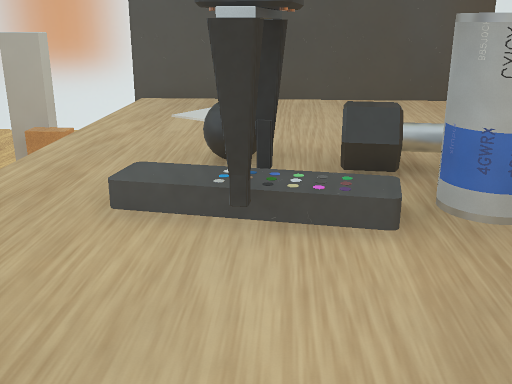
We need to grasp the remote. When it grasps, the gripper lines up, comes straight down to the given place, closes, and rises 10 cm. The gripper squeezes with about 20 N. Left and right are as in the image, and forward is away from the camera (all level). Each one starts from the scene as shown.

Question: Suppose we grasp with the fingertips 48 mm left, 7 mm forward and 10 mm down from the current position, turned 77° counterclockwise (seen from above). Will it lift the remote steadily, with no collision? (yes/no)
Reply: no

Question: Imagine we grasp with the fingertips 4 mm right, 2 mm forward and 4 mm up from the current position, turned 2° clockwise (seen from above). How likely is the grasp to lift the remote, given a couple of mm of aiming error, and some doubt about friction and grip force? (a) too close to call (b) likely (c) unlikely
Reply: a

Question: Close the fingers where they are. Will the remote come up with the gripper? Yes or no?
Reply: Yes

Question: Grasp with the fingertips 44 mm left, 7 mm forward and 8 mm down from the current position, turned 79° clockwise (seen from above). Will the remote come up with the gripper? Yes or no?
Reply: No

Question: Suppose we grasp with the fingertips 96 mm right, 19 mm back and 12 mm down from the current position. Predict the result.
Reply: The body of the gripper hits the can on the way in.

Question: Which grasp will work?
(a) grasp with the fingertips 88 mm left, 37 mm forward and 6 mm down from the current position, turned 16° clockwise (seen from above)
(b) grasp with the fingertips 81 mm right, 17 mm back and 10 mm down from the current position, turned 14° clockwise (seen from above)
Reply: (b)

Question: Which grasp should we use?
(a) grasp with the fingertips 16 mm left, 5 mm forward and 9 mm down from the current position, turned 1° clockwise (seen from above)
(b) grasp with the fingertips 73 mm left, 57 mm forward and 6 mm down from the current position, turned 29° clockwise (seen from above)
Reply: (a)
